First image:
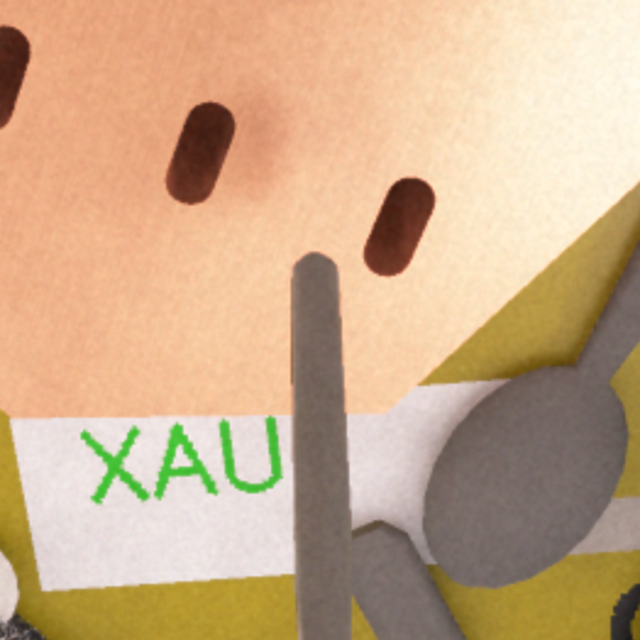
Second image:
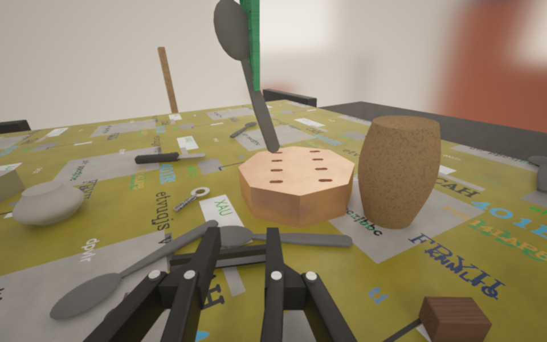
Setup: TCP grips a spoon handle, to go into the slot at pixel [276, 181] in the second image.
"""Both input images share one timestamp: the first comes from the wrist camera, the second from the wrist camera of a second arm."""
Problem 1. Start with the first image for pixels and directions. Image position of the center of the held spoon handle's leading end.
(313, 278)
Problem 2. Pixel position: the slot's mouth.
(399, 227)
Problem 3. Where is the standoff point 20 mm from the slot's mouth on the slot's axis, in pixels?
(402, 284)
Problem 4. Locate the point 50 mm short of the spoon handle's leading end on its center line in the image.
(324, 610)
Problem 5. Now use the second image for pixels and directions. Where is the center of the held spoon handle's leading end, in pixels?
(275, 151)
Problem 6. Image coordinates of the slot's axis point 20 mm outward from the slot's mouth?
(275, 163)
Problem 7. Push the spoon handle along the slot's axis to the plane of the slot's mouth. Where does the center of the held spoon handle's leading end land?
(276, 176)
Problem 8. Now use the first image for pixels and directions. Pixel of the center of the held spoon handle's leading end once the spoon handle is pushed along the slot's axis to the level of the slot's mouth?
(318, 199)
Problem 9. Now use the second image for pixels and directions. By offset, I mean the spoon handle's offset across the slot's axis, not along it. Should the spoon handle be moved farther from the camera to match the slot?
No
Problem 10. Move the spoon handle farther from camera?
No
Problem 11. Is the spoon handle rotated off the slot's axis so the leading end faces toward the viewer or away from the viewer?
Away
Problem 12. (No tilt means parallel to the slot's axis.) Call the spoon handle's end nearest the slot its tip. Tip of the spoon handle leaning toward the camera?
No
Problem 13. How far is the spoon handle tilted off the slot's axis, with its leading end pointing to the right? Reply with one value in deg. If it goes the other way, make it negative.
14
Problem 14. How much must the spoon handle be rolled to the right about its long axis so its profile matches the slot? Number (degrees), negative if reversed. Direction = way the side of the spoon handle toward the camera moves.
-20
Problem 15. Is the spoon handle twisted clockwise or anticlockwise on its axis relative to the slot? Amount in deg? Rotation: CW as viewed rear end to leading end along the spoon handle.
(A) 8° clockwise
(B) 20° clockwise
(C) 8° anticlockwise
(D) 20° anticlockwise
D
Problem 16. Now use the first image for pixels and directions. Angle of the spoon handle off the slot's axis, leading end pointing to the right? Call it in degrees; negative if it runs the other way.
-2
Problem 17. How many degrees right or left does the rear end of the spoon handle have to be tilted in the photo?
2° left.
